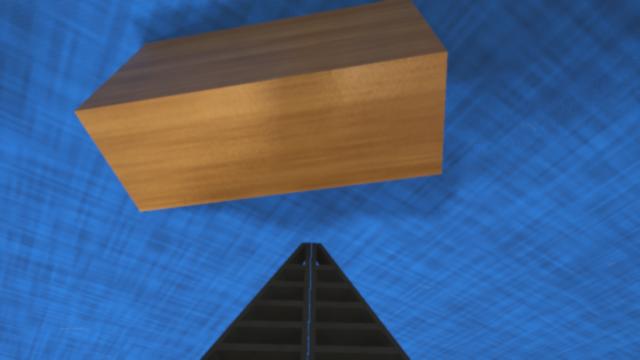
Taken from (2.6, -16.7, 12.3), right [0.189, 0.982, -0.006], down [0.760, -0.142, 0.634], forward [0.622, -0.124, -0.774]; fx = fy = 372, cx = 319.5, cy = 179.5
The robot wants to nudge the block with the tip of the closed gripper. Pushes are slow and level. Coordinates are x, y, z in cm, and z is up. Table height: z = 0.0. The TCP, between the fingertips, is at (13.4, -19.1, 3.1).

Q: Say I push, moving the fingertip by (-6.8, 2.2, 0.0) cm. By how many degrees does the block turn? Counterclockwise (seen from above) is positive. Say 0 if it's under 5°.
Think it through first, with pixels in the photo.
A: The push goes from (311, 250) to (338, 73).
In the photo, it goes mostly up.
The center of mass is at (277, 101). Projected to the push's height, it's at (274, 115).
The push's line passes right of the center of mass.
Pushing up, right of the center of mass, turns it counterclockwise.
Answer: 31

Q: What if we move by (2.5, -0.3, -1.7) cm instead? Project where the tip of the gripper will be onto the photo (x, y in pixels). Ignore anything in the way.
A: (316, 257)

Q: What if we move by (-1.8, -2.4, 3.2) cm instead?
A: (213, 307)

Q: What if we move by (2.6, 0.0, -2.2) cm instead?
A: (323, 250)

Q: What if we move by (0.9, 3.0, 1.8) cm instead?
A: (399, 298)

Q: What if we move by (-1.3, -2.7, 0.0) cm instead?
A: (233, 237)

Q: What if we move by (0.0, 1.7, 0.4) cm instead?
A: (355, 254)

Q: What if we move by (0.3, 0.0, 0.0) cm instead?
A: (313, 256)

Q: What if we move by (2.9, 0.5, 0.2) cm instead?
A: (336, 298)
